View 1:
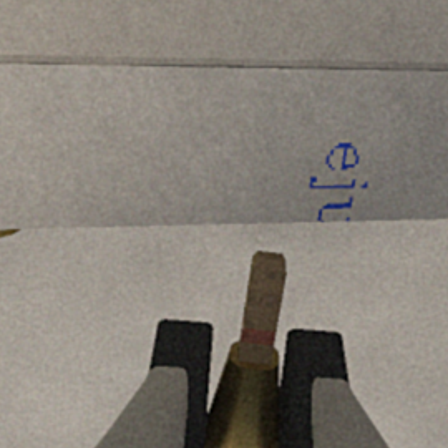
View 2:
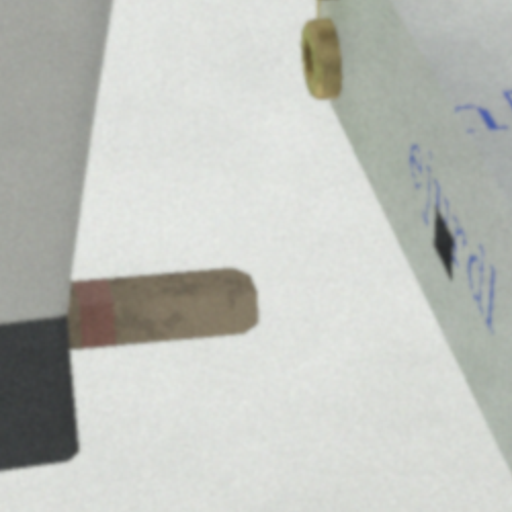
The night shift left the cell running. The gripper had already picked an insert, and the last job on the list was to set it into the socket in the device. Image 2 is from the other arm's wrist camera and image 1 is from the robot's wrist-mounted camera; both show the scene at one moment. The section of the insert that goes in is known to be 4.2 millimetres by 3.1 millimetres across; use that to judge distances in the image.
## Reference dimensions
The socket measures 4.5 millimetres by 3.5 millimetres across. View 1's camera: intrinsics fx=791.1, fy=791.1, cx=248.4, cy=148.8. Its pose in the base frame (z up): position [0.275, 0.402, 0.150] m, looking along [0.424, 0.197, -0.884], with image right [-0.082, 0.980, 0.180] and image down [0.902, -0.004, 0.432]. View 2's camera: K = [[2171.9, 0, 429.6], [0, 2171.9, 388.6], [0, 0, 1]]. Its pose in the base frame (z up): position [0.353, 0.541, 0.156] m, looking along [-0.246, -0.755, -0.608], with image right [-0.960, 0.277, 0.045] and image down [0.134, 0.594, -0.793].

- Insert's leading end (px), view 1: (270, 256)
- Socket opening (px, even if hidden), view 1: (290, 172)
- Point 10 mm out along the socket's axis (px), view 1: (282, 249)
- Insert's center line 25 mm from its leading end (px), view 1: (244, 415)
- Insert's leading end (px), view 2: (254, 299)
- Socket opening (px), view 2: (443, 242)
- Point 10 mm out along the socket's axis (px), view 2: (299, 260)
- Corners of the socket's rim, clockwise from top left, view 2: (435, 203), (454, 239), (451, 282), (433, 246)
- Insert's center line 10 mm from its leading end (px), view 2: (105, 312)
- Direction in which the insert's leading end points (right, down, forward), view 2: [0.97, -0.10, 0.21]
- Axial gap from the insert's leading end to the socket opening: 13 mm
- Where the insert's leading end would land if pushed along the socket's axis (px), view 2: (439, 275)
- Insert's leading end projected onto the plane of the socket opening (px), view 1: (281, 160)
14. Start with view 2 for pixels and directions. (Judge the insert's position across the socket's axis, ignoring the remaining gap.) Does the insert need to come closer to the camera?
Yes.
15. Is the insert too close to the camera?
No.
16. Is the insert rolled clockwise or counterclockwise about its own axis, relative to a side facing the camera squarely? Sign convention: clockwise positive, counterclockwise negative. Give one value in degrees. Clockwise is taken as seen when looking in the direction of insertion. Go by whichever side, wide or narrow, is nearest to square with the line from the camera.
24
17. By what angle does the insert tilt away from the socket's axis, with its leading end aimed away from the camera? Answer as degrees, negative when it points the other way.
-2
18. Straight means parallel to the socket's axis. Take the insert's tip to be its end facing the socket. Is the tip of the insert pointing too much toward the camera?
Yes
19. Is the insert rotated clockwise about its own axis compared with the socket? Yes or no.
No
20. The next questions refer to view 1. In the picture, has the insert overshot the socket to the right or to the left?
It has overshot to the left.
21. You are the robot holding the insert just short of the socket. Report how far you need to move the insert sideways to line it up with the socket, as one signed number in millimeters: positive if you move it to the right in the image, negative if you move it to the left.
+1 mm
